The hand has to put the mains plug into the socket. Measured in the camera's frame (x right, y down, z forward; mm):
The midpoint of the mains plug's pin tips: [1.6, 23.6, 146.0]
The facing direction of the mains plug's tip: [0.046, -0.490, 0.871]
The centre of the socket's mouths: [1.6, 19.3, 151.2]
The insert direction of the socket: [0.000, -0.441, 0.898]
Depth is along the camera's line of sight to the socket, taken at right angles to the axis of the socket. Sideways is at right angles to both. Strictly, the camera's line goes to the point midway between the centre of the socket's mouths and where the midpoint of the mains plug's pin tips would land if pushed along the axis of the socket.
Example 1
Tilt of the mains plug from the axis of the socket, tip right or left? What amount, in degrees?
3° right

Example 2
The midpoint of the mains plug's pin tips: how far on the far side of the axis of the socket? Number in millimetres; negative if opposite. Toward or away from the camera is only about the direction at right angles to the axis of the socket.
1.5

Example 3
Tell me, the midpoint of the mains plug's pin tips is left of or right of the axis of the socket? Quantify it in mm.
0.1 mm left

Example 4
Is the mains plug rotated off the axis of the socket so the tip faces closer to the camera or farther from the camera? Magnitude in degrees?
3° closer
